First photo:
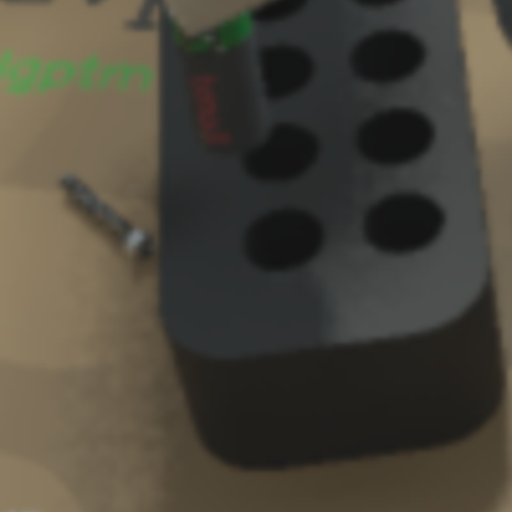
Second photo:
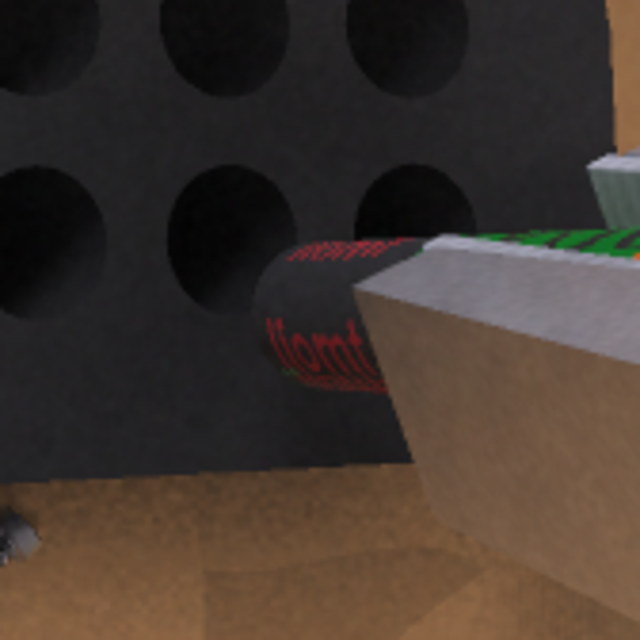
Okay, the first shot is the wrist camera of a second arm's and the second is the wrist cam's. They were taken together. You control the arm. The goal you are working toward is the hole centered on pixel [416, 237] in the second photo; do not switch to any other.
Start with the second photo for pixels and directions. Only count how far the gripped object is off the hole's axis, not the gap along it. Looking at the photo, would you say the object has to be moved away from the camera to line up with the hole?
Yes
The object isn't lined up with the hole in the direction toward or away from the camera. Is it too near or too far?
Too near
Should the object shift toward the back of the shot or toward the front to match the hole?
Toward the back
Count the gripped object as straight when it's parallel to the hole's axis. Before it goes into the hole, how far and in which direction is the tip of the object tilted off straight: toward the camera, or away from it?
6° away from the camera
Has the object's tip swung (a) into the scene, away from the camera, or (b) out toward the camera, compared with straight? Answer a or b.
a
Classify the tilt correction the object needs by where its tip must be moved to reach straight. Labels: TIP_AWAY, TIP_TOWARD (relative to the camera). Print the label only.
TIP_TOWARD
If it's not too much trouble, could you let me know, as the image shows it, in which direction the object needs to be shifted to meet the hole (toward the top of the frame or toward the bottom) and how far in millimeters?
Toward the top of the frame, 6.1 mm
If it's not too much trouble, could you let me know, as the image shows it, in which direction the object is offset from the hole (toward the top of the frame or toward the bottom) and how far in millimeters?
Toward the bottom of the frame, 6.1 mm
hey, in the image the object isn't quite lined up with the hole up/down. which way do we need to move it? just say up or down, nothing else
up
